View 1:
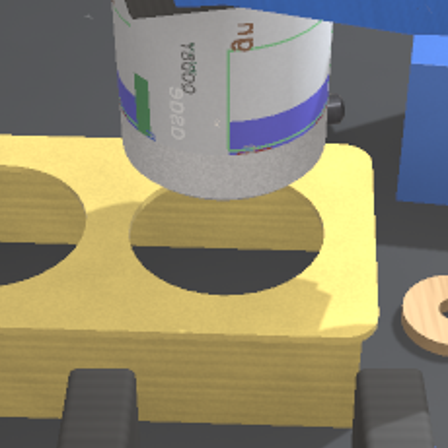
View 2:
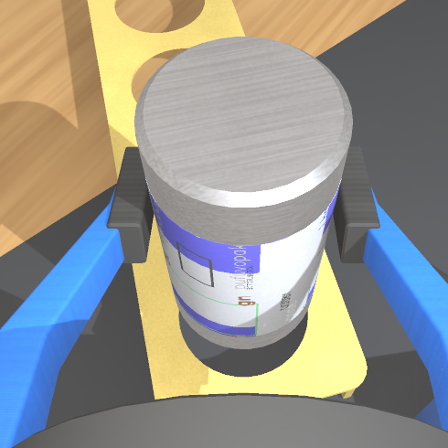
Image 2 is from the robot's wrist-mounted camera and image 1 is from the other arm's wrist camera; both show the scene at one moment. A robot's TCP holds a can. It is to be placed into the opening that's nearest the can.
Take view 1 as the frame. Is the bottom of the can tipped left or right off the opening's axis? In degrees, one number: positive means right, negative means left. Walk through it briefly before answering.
Bottom at (224, 143)
30 mm back along its center line: (223, 19)
If it were straight, that would be at (223, 19)
The difference has a component of 0.1 px right
At about 5.04 px/mm, that's 0.1 / 5.04 = 0.0 mm
Its rear end leans asin(0.0 / 30) = 0° that way
Answer: 0
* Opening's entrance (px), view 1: (226, 230)
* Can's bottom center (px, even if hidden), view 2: (243, 281)
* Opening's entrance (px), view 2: (243, 310)
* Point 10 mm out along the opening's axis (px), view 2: (243, 299)
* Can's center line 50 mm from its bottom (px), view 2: (243, 198)
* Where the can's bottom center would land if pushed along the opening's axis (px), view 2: (243, 309)
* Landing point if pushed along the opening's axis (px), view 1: (225, 229)
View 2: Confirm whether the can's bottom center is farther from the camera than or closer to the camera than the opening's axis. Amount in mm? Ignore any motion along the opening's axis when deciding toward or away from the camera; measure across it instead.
Farther, 0.4 mm
